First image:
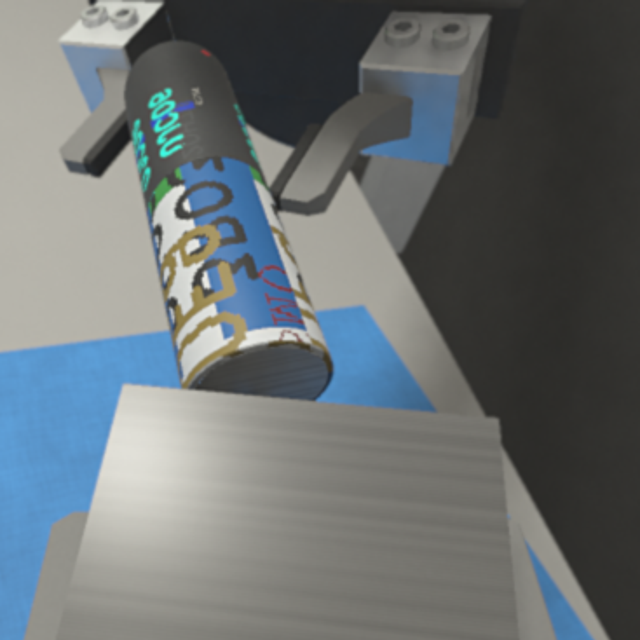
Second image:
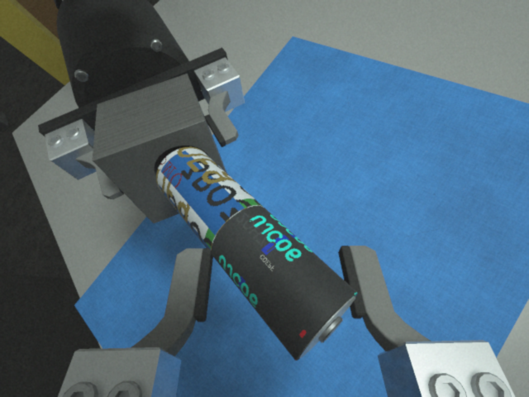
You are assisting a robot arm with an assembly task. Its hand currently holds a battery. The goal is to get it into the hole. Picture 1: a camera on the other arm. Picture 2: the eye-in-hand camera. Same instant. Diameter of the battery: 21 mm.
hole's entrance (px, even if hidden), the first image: [259, 457]
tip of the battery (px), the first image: [260, 391]
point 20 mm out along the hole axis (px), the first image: [274, 338]
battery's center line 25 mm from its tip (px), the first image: [223, 260]
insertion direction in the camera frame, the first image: [-0.12, 0.88, -0.45]
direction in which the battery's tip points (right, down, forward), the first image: [0.23, 0.85, -0.48]
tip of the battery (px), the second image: [183, 172]
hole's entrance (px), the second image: [184, 168]
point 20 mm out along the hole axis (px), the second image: [192, 204]
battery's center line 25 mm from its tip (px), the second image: [221, 212]
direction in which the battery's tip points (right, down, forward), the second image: [-0.64, -0.57, 0.51]
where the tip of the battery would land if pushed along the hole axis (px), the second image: [180, 159]
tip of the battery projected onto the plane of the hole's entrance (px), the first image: [254, 441]

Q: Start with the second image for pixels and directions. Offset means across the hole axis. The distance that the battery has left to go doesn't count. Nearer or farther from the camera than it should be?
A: nearer

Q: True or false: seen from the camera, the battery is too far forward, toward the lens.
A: True

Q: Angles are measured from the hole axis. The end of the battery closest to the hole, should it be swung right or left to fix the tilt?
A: It should be swung right.

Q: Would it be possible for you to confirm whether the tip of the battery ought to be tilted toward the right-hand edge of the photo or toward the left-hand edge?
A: It ought to be tilted toward the right-hand edge.

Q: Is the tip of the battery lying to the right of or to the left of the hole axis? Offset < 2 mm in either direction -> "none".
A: none

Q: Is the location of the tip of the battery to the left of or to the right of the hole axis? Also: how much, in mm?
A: 0.5 mm left

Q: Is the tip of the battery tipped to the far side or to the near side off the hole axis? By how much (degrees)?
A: 3 degrees to the far side

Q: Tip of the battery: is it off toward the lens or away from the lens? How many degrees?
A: Away from the lens, 3°

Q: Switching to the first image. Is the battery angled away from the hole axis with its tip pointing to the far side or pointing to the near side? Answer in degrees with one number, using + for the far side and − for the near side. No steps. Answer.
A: -3
